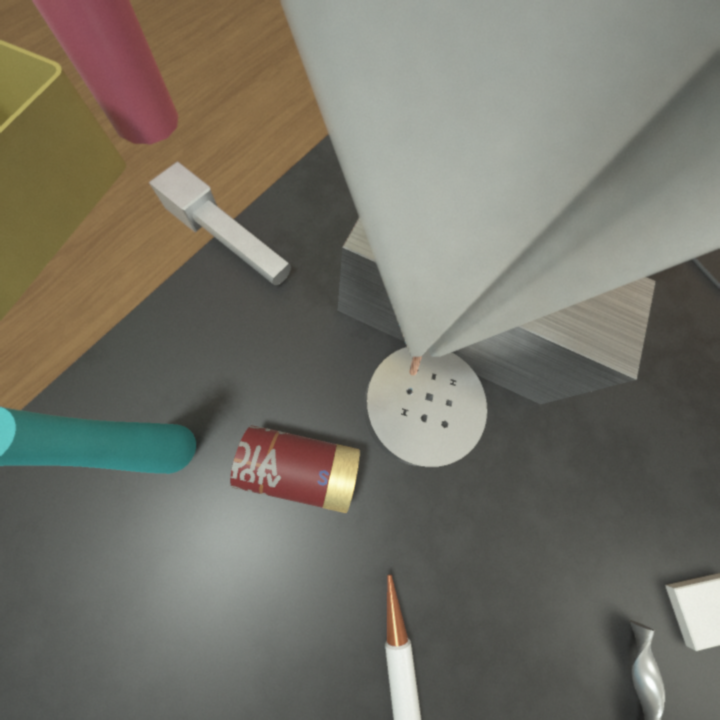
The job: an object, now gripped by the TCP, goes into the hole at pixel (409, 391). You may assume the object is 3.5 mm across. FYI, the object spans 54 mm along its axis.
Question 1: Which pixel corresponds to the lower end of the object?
(412, 372)

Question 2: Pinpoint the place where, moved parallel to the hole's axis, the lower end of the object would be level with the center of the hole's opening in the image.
(394, 390)

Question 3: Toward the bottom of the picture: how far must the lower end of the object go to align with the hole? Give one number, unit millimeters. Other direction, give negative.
0.2

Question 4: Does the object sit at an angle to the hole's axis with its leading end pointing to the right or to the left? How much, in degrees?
right, 7°

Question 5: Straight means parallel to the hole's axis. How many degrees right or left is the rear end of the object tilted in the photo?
7° left.

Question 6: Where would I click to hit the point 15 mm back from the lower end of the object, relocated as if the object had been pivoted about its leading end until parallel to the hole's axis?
(421, 363)

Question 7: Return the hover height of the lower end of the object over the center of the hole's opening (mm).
43.8 mm

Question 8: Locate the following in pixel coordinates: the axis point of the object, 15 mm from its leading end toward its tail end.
(416, 358)
